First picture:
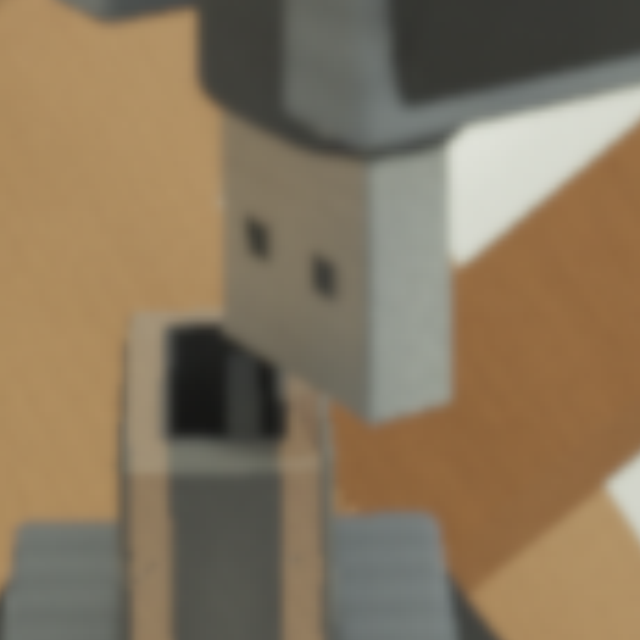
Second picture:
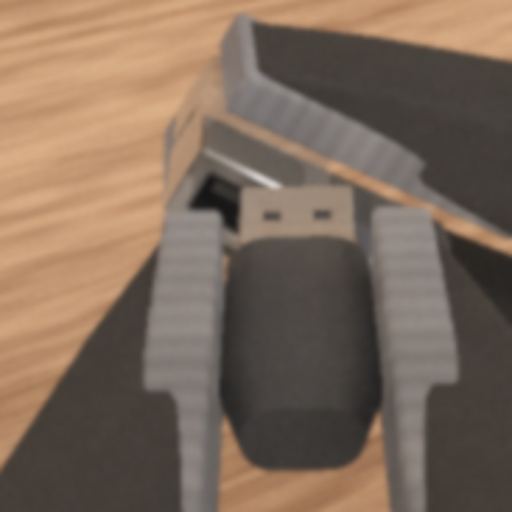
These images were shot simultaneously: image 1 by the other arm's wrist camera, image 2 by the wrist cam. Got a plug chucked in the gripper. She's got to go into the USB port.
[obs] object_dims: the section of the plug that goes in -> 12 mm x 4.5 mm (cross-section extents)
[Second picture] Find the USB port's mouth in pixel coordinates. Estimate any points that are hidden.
(247, 214)

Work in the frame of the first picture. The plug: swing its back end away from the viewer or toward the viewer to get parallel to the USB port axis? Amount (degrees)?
0 deg

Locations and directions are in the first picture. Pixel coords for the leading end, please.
(334, 367)

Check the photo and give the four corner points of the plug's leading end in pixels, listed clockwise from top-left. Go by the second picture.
(241, 186), (351, 184), (351, 220), (242, 223)

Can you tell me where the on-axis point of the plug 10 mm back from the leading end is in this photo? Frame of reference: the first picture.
(331, 154)

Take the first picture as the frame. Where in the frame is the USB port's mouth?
(223, 379)

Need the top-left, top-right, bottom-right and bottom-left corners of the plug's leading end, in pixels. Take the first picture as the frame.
(220, 333), (302, 311), (454, 403), (369, 429)

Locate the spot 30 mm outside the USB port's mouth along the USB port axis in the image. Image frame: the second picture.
(240, 405)

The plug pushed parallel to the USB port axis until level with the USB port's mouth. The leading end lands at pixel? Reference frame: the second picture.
(296, 193)

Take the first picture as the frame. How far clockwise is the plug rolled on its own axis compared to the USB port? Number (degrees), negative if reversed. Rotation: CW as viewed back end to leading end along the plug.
-31

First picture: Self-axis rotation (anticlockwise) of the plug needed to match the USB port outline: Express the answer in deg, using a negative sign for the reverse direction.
-31

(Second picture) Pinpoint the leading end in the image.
(296, 203)

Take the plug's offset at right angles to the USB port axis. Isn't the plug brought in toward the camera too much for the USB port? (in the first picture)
Yes

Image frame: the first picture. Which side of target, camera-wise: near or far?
Near.

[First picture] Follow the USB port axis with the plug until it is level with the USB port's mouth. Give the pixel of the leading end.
(334, 409)
